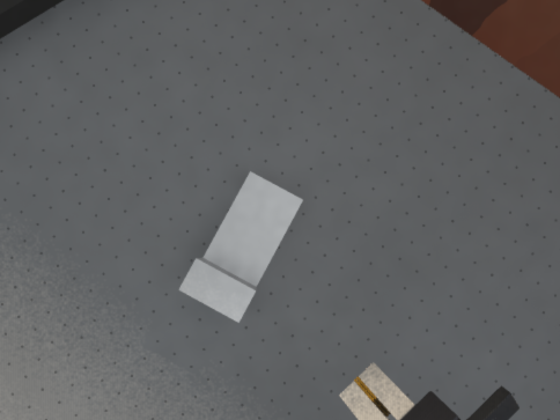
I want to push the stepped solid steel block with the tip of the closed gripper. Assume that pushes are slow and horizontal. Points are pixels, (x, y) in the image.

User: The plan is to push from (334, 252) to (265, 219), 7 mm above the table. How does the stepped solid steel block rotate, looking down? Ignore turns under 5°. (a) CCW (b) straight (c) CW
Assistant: a
